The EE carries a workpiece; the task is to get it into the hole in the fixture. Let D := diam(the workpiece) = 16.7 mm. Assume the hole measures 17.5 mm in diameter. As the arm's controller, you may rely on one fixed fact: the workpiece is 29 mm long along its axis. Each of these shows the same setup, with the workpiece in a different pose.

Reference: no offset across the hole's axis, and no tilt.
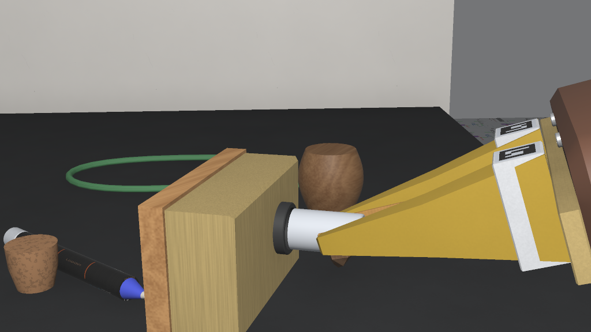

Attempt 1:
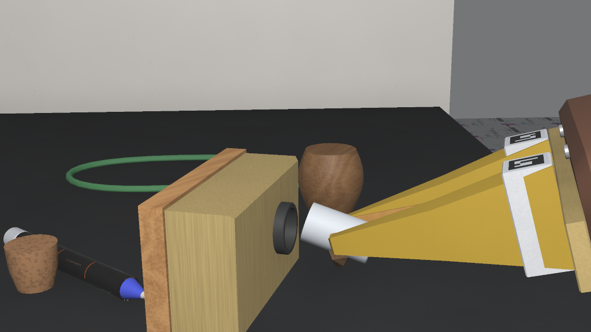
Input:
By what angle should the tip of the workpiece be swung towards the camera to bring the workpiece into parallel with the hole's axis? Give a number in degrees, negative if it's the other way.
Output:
-8.8
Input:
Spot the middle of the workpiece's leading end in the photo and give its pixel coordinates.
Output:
(307, 221)
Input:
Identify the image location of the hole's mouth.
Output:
(290, 228)
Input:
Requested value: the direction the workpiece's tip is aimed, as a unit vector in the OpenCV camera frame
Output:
[-0.94, -0.33, 0.13]

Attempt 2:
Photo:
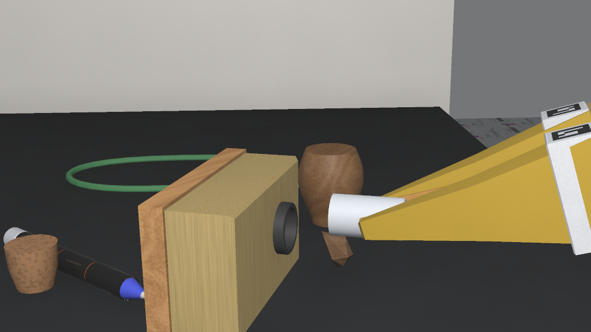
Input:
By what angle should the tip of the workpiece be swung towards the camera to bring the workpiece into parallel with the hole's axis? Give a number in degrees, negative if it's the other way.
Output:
-0.8
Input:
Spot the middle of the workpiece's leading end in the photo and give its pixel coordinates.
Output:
(332, 214)
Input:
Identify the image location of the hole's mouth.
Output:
(290, 228)
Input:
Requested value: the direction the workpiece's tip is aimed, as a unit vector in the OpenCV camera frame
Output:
[-0.97, -0.05, 0.25]
